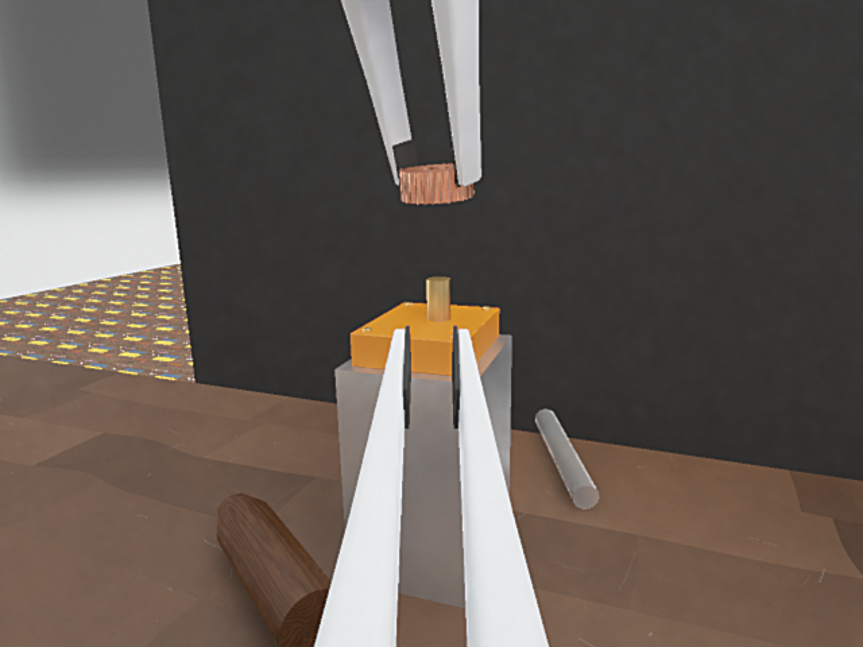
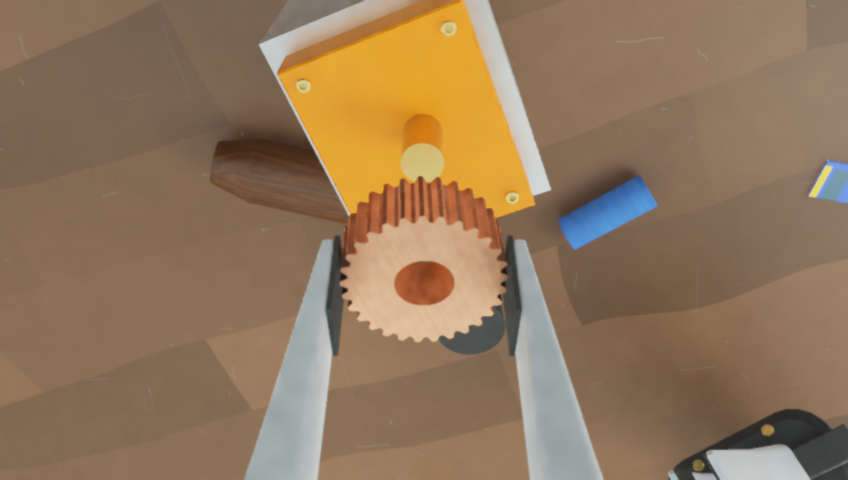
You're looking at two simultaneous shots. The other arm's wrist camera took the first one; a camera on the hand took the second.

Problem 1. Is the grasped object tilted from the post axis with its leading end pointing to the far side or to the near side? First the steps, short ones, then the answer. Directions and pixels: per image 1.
If it were straight, the grasped object would be seen about 87° from end-on
It's seen about 81° from end-on
Its rear end leans 87 - 81 = 6° to the near side, so its leading end points to the far side
Answer: far side
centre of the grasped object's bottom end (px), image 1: (437, 197)
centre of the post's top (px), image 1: (438, 279)
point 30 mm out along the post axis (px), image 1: (437, 214)
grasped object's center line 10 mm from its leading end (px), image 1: (436, 175)
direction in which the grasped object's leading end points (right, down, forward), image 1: [0.07, 0.93, 0.35]
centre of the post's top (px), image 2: (422, 163)
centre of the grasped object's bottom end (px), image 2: (422, 241)
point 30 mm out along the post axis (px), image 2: (422, 224)
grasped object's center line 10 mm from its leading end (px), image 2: (423, 273)
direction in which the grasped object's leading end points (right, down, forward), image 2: [-0.03, -0.62, 0.79]
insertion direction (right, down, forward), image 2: [0.00, -0.53, 0.85]
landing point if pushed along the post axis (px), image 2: (422, 162)
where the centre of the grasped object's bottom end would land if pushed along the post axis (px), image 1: (438, 278)
